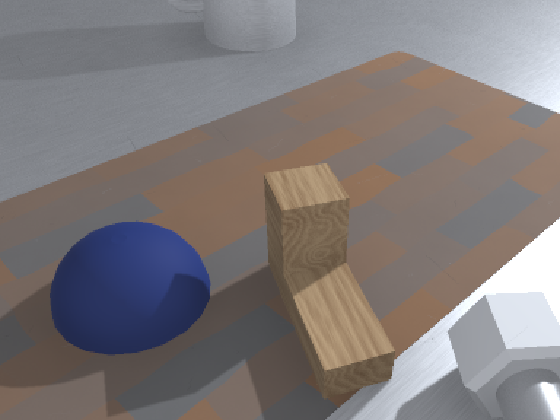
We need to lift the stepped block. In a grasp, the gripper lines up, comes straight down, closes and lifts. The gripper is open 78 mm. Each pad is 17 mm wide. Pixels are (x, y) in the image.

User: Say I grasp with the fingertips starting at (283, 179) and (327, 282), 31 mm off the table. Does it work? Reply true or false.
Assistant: true
